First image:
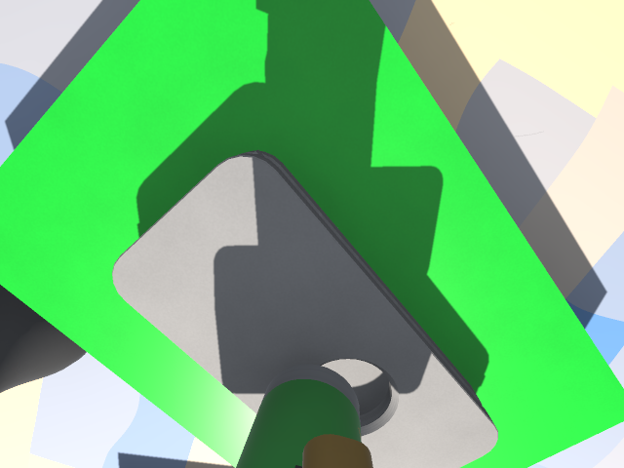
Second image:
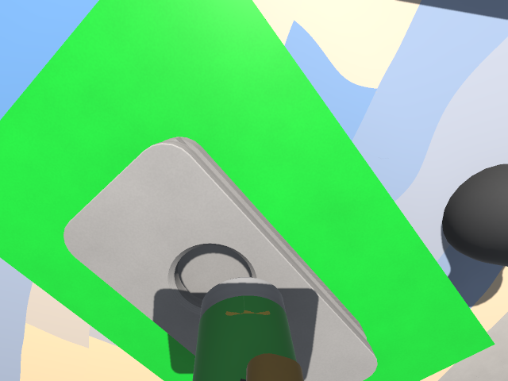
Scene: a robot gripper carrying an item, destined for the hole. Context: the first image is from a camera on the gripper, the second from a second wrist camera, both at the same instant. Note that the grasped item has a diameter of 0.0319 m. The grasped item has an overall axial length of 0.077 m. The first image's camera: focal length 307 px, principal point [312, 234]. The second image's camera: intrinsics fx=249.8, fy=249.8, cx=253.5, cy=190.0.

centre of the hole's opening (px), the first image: [347, 400]
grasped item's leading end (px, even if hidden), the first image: [311, 404]
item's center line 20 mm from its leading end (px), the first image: [303, 455]
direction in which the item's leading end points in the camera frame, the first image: [0.11, -0.16, 0.98]
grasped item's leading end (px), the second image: [242, 302]
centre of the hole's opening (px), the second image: [212, 282]
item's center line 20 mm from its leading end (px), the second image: [245, 355]
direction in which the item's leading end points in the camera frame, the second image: [-0.08, -0.47, 0.88]
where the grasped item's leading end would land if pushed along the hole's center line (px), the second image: [243, 291]
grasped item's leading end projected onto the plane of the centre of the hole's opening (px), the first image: [311, 390]
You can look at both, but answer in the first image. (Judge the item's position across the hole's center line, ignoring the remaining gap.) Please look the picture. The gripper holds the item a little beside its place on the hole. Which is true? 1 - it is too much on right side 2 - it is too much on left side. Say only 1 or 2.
2
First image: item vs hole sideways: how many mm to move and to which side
12.4 mm, right
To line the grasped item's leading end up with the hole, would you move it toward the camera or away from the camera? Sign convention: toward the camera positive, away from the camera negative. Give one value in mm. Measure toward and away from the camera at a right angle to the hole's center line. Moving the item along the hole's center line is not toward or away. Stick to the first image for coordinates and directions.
-5.2
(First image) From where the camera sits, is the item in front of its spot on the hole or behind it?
in front
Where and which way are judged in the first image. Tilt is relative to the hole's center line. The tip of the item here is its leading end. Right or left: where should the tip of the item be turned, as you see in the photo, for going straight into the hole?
left
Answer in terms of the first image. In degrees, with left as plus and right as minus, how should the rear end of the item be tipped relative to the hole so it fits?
-5°
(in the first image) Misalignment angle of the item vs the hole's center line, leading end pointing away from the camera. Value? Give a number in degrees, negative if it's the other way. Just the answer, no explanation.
10
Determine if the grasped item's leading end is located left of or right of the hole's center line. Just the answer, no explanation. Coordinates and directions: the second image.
right
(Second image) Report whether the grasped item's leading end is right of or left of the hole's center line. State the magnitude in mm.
right, 13.3 mm
